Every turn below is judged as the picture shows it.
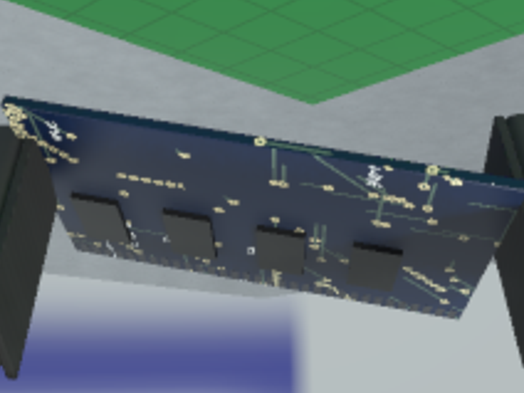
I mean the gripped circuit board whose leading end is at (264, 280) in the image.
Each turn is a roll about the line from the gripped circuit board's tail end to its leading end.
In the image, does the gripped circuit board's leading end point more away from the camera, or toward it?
Away

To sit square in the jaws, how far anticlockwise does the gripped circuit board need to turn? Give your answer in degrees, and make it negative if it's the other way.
12

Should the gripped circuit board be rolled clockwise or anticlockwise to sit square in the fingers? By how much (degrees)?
Anticlockwise, 12 degrees
